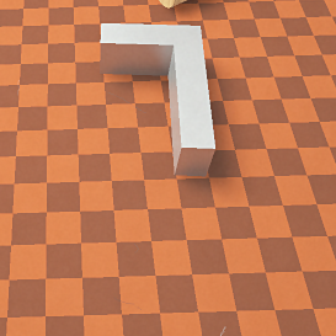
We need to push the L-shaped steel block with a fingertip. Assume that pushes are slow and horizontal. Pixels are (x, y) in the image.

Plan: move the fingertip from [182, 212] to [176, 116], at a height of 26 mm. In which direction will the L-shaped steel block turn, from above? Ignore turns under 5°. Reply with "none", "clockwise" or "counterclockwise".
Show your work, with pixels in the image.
In the image, it goes mostly up.
The center of mass is at [169, 80]. Projected to the push's height, it's at [172, 69].
The push's line passes through the center of mass.
Pushing up, through the center of mass, slides it with almost no turn.
Answer: none
